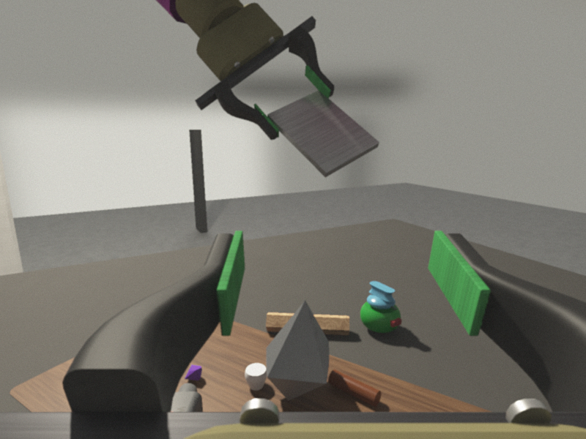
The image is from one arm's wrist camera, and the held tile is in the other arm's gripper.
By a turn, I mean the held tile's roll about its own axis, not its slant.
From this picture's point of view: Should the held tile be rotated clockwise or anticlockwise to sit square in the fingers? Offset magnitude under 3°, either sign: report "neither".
Anticlockwise
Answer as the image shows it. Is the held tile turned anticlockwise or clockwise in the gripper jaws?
Clockwise
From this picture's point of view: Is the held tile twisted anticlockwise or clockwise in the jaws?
Clockwise
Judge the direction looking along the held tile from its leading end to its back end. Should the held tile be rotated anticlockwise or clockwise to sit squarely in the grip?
Anticlockwise
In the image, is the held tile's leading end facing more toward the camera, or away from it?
Toward
